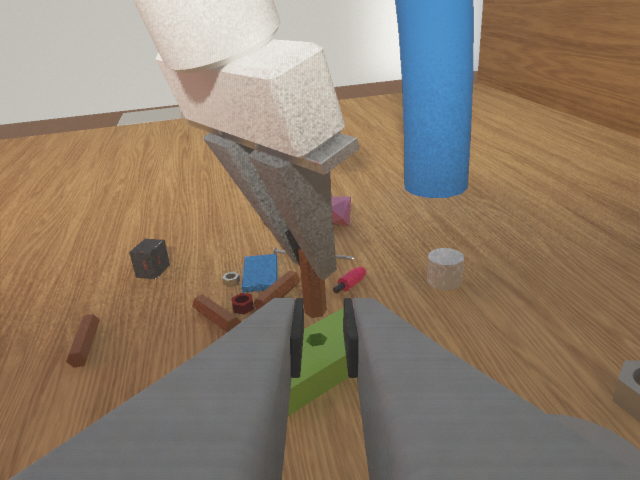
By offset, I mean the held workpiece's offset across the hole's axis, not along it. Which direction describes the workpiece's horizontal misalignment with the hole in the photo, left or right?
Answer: Right
